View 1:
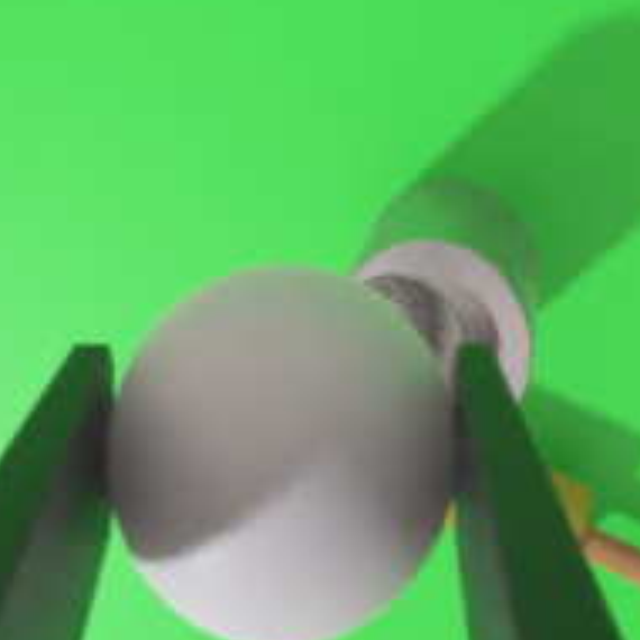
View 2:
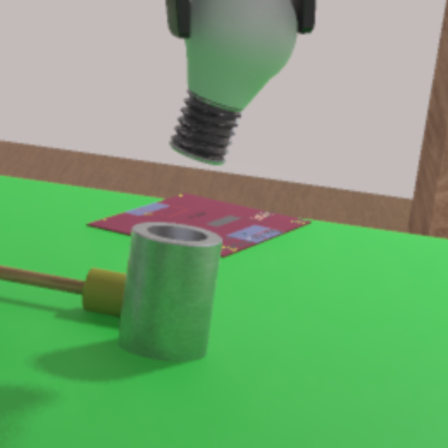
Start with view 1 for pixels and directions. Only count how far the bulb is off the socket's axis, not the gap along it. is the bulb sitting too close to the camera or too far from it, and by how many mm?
too close to the camera, 7.2 mm
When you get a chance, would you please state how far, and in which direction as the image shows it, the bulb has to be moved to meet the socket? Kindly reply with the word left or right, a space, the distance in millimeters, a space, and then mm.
right 3.0 mm
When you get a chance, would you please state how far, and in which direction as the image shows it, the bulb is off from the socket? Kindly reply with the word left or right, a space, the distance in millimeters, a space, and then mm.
left 3.0 mm
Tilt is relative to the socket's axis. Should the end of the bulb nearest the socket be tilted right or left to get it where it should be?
left
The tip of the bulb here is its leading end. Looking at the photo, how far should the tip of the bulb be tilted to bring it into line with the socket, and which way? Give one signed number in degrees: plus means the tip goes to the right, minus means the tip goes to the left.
-12°
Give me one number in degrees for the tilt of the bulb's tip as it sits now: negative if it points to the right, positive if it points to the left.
-12°
